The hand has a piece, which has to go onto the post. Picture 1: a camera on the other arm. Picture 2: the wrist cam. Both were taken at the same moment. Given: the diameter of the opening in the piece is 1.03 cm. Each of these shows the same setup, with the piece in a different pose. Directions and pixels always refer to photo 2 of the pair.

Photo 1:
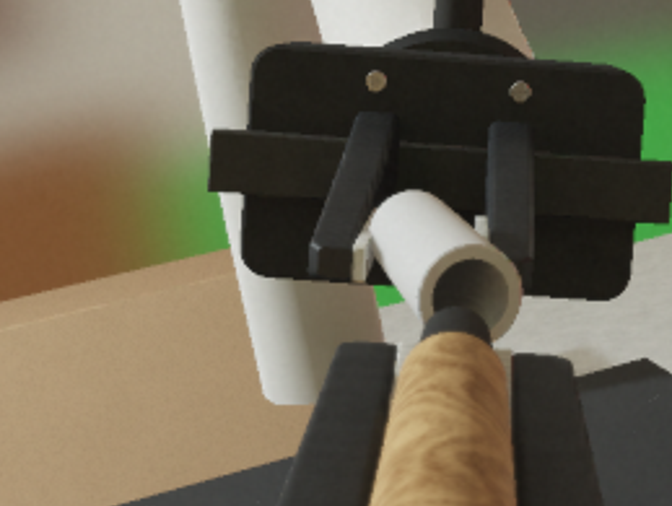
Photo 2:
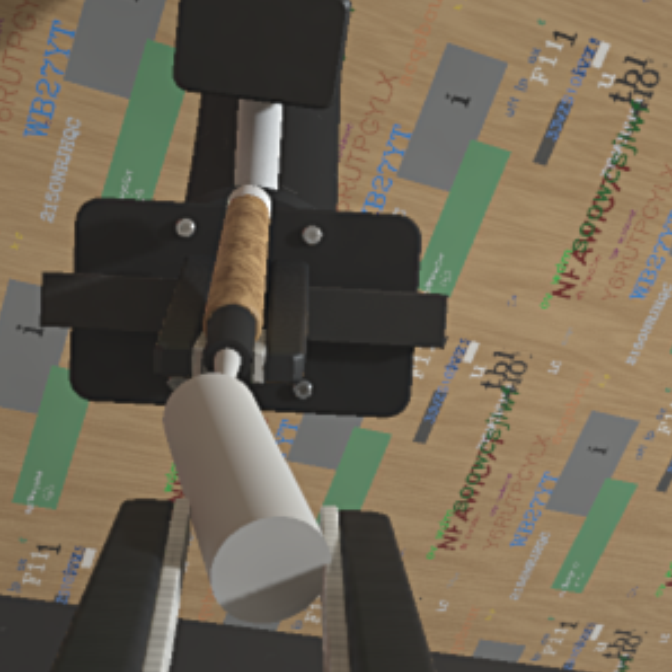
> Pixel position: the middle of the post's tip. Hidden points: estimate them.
(223, 386)

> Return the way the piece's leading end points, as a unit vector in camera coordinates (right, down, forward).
[-0.23, -0.33, 0.92]

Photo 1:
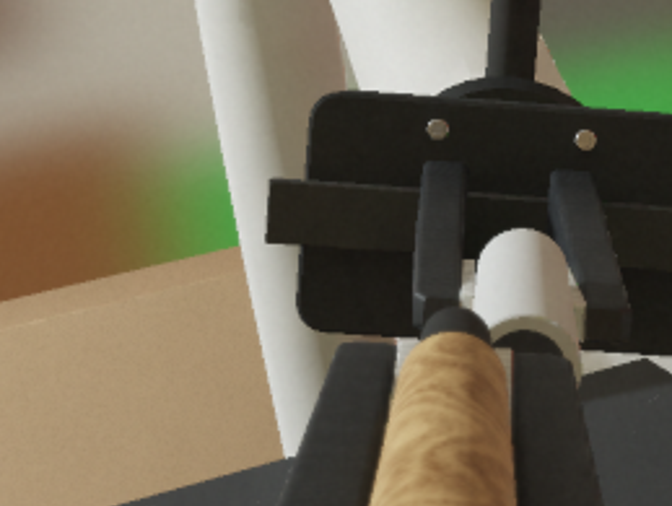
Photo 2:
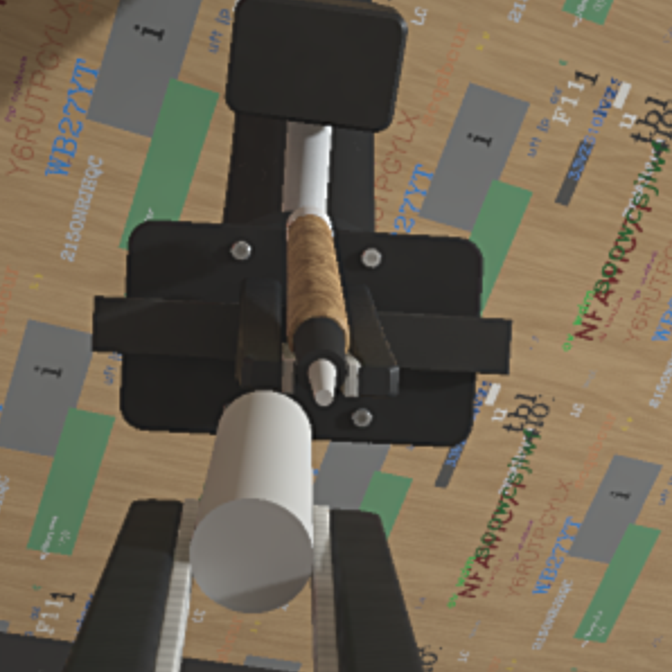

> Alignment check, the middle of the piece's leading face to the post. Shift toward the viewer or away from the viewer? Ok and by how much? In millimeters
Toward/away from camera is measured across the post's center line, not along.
toward, 5.5 mm

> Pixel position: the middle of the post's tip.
(324, 397)

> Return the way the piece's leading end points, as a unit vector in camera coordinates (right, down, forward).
[0.03, -0.22, 0.98]
